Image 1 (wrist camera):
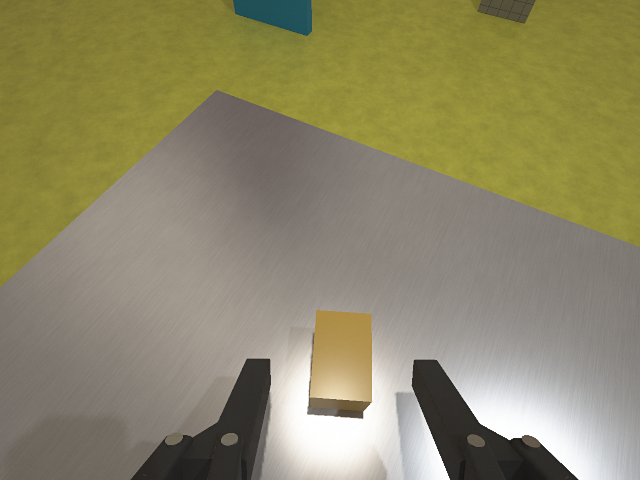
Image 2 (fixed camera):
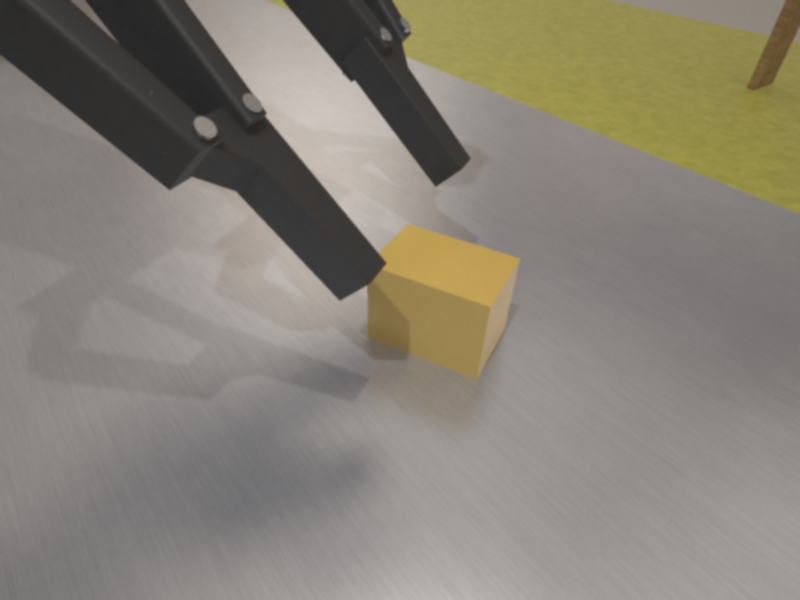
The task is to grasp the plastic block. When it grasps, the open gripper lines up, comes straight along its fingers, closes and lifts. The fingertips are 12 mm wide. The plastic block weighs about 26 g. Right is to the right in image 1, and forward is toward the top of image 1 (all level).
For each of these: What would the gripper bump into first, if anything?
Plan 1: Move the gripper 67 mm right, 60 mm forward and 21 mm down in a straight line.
The plastic block
